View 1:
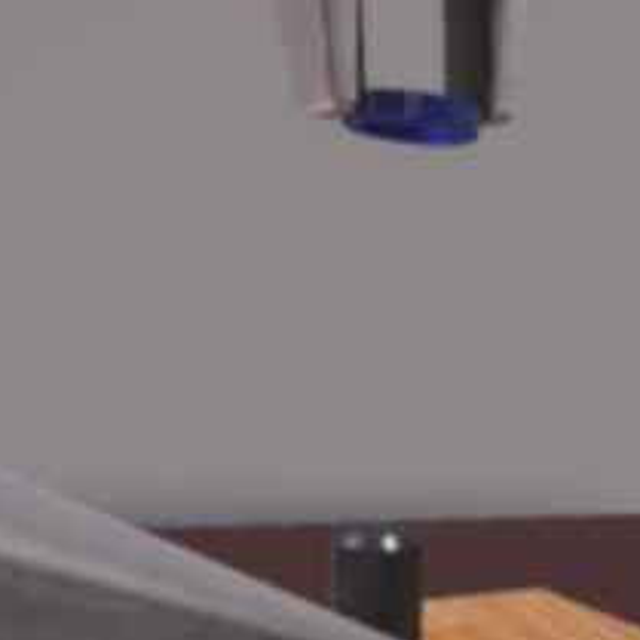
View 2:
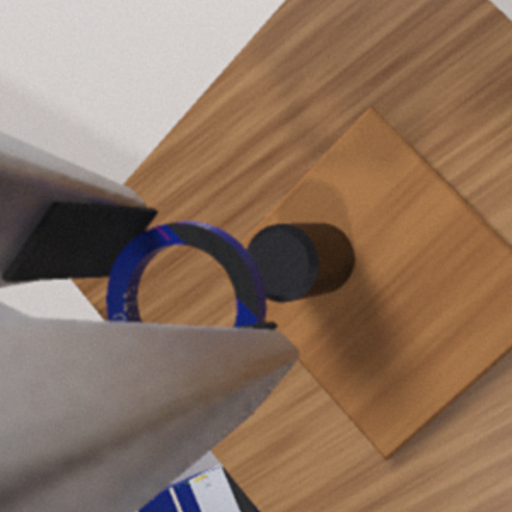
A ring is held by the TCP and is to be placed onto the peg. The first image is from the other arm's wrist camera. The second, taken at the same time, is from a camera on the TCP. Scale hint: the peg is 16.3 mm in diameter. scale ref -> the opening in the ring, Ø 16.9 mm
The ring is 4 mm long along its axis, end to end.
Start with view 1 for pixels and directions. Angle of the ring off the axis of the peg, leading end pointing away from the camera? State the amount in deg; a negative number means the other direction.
-2

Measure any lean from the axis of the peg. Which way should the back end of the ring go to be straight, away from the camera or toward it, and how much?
Toward the camera, 2 degrees.

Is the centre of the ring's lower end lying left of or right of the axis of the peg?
right

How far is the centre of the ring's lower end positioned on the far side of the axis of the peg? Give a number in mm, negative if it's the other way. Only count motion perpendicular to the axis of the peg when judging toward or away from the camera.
9.9

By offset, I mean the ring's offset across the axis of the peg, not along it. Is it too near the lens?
No

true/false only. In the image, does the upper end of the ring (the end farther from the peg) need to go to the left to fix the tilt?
true
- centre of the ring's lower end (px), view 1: (410, 132)
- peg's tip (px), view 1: (376, 530)
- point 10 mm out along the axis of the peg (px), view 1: (376, 473)
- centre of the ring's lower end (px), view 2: (190, 301)
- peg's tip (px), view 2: (278, 263)
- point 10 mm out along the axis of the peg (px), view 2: (259, 265)
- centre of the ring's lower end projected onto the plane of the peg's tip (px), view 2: (331, 276)
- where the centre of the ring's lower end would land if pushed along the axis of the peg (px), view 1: (409, 521)

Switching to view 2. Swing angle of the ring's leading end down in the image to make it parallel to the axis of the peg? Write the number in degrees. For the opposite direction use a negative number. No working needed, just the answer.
3

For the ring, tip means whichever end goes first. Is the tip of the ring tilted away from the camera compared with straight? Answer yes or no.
yes

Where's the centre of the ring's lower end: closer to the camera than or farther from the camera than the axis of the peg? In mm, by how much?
10.8 mm closer
